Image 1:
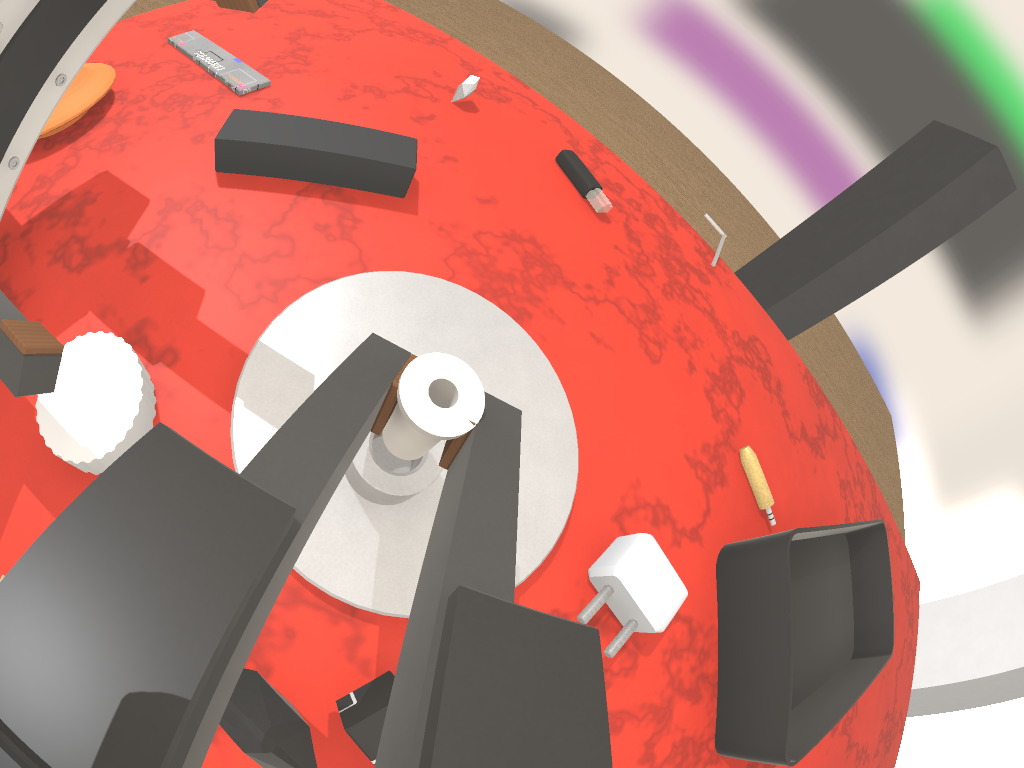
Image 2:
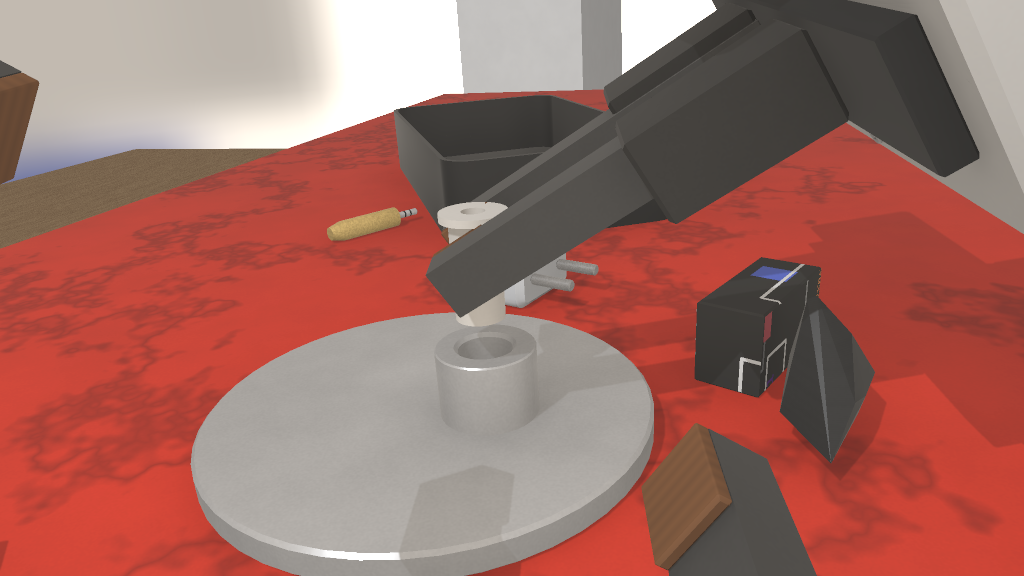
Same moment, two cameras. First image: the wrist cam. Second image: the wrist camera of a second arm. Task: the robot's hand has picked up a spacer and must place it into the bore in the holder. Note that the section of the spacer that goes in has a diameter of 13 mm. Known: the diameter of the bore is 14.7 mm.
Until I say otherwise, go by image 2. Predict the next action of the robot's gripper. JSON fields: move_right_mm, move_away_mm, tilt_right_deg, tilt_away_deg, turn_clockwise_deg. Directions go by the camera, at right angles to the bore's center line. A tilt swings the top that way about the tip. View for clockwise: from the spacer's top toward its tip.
{"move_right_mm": 0.5, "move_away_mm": -0.1, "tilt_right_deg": 0, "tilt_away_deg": 0, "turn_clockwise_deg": 0}
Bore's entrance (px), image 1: (399, 445)
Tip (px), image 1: (407, 435)
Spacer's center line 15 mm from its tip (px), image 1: (424, 415)
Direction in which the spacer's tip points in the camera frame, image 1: [-0.46, 0.39, 0.80]
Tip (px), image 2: (480, 316)
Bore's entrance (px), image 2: (485, 345)
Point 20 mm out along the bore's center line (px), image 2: (479, 274)
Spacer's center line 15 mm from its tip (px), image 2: (476, 261)
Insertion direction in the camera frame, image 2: [0.06, 0.93, 0.36]
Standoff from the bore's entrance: 8.4 mm
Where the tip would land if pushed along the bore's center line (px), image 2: (483, 345)
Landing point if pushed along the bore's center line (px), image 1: (400, 444)
